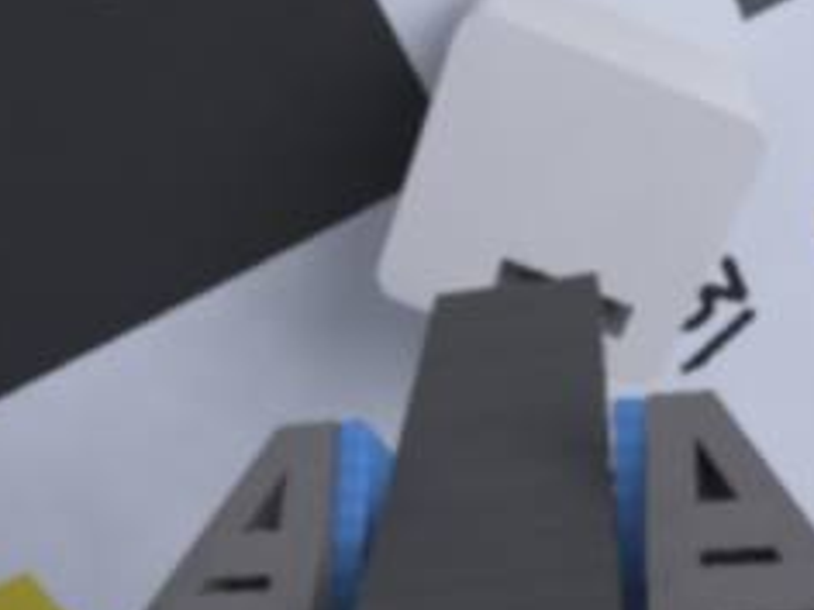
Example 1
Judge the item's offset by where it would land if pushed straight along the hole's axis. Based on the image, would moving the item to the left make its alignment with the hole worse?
Yes
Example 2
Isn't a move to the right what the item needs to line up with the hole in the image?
Yes
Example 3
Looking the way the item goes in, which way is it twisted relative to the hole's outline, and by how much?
Counterclockwise, 29.6°
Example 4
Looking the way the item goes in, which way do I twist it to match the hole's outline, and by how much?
Clockwise, 29.6°
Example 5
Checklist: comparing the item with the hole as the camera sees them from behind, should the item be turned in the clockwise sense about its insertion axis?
Yes
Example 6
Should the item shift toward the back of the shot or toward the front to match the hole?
Toward the back
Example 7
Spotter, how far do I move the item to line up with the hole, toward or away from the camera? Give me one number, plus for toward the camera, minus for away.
-12.3 mm
